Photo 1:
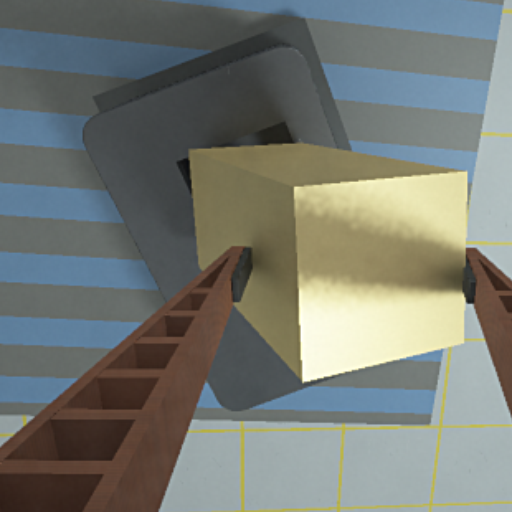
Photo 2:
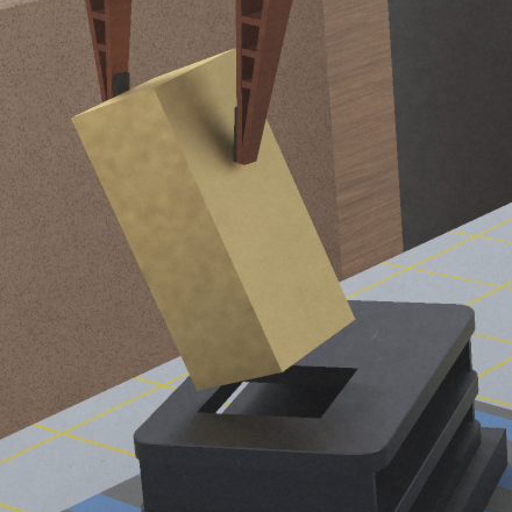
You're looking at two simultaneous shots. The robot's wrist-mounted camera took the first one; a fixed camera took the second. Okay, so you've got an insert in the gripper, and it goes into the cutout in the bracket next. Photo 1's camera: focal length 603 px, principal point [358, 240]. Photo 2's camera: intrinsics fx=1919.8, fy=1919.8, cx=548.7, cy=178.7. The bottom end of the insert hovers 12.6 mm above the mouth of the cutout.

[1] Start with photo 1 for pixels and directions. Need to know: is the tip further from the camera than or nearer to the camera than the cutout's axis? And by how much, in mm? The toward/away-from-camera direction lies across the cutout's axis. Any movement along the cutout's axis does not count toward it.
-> 0.0 mm
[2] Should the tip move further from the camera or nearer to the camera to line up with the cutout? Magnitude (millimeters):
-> 0.0 mm
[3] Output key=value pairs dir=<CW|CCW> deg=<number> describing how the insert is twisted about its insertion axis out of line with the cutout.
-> dir=CW deg=20
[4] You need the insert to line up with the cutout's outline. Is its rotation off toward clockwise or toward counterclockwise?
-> It's off toward clockwise.
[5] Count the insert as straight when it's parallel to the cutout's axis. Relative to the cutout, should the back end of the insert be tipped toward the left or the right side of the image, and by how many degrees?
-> Toward the left side, 18 degrees
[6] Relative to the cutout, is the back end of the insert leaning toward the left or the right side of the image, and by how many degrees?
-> Toward the right side, 18 degrees
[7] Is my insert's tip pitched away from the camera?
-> Yes.
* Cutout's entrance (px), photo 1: [253, 194]
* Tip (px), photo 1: [251, 203]
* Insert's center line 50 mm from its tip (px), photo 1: [303, 230]
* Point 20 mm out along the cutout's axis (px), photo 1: [250, 209]
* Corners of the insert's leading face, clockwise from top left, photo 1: [188, 149], [302, 142], [306, 251], [198, 266]
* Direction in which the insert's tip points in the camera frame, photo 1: [-0.45, -0.20, 0.87]
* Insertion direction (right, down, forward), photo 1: [-0.11, -0.33, 0.94]
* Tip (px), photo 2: [276, 354]
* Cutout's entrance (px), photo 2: [279, 389]
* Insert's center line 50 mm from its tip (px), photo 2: [215, 219]
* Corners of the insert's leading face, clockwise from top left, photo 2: [196, 390], [271, 338], [355, 319], [282, 372]
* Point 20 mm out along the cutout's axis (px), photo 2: [274, 334]
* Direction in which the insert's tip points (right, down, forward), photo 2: [0.38, 0.91, 0.18]
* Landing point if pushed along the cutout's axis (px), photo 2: [279, 389]
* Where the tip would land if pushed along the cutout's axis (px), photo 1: [253, 194]
